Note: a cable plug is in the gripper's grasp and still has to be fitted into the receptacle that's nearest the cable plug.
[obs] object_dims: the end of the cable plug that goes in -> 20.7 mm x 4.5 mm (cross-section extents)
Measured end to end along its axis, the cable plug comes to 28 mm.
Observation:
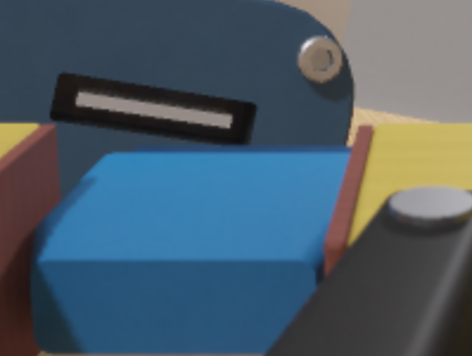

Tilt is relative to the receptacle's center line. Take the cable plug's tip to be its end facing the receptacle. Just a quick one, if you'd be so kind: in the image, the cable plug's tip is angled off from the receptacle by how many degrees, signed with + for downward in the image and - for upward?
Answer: -8°
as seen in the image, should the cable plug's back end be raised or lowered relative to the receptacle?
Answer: it should be raised.
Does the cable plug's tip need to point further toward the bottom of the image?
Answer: Yes
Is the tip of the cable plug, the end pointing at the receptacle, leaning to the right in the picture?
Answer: Yes
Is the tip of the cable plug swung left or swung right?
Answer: It's swung right.
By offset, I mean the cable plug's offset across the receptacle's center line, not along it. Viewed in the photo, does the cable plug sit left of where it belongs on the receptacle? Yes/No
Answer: No
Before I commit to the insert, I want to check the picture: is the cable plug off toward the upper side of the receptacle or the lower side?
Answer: It's off toward the lower side in the picture.
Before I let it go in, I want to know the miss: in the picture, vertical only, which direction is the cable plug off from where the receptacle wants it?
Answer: Down
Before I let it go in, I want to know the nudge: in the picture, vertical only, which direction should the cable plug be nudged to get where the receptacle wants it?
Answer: Up
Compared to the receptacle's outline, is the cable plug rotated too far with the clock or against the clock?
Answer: against
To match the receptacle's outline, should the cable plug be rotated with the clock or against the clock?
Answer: with
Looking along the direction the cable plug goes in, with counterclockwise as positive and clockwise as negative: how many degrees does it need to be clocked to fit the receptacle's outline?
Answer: -13°
